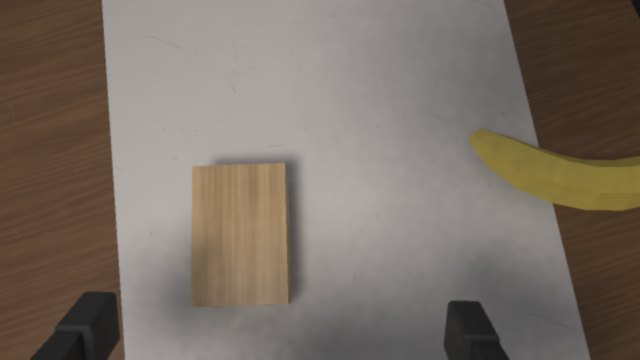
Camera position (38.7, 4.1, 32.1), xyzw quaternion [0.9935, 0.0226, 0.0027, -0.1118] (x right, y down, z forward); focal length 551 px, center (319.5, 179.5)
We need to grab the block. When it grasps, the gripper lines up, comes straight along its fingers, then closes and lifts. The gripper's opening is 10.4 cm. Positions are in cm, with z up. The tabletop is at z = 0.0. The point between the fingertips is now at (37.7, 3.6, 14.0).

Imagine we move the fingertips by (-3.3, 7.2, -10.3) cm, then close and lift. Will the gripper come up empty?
No.

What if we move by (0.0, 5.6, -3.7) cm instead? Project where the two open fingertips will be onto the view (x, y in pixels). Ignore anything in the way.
(167, 171) and (423, 178)

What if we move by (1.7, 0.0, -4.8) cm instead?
(202, 316) and (460, 322)

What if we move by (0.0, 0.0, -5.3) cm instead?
(163, 314) and (415, 320)
